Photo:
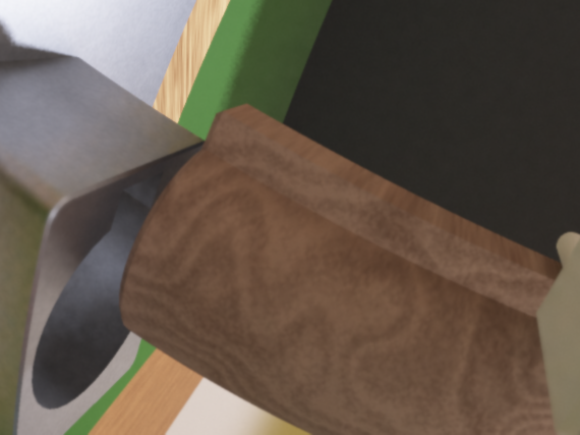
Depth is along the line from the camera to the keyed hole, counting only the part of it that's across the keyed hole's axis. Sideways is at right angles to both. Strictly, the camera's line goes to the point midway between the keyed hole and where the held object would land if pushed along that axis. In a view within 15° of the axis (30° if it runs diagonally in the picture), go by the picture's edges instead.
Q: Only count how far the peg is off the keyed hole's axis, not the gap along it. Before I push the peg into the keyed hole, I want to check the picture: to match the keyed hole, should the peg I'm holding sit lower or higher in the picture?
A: lower
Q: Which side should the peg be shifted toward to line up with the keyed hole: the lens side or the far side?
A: the lens side
